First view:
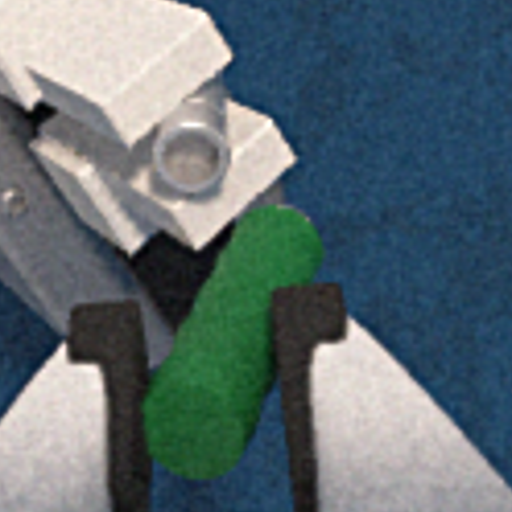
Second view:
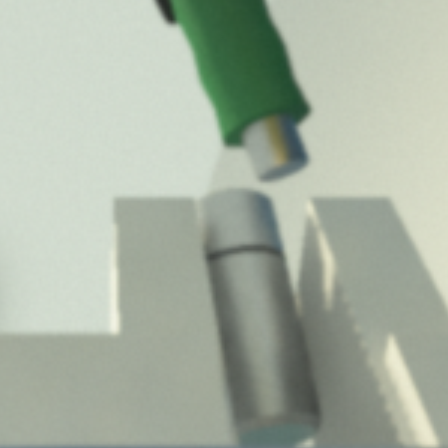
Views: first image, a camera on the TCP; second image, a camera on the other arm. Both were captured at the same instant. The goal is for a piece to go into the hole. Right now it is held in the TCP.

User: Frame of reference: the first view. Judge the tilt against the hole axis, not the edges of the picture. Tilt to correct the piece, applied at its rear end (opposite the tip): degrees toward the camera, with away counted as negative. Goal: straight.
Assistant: -6°

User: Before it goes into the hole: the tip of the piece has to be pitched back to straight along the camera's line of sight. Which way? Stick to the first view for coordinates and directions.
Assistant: Toward the lens

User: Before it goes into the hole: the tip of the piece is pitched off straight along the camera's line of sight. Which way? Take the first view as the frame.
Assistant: Away from the lens

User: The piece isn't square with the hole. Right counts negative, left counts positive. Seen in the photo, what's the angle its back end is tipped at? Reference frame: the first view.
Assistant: 16°

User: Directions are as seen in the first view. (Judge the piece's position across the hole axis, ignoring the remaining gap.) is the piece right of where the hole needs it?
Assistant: yes

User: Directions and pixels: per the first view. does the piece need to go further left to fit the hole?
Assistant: yes

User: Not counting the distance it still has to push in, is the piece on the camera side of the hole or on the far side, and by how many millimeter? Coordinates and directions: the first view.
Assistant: On the far side, 5.9 mm.

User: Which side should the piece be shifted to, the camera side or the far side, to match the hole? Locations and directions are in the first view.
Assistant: The camera side, 5.9 mm.

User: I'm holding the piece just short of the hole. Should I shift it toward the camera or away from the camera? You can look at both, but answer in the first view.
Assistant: I should shift it toward the camera.
